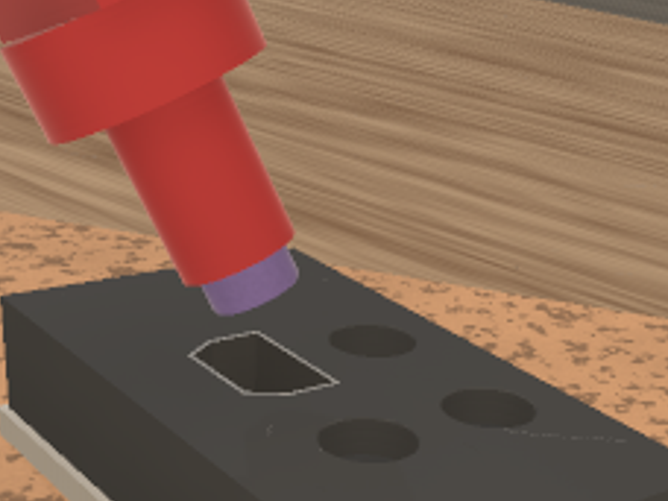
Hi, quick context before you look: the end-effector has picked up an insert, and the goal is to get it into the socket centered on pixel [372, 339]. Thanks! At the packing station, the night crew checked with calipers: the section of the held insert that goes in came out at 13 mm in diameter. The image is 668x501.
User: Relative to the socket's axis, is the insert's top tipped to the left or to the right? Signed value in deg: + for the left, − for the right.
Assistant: +26
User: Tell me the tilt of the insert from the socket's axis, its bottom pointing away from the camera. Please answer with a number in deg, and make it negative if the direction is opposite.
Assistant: -3
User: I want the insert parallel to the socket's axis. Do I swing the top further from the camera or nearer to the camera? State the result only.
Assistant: Nearer
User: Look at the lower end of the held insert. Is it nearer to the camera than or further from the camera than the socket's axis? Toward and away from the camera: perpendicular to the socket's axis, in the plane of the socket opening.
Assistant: Nearer
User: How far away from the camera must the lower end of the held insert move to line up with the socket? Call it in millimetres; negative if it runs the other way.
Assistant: +18.7
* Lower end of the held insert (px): (257, 293)
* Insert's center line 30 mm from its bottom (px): (156, 88)
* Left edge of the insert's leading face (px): (217, 310)
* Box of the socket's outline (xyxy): [329, 323, 415, 356]
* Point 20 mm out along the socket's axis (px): (379, 215)
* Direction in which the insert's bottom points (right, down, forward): [0.37, 0.83, 0.42]
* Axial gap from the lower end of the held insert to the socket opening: 13.6 mm
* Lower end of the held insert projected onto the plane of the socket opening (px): (256, 383)
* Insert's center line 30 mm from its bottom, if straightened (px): (259, 72)
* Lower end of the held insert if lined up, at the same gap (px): (376, 256)
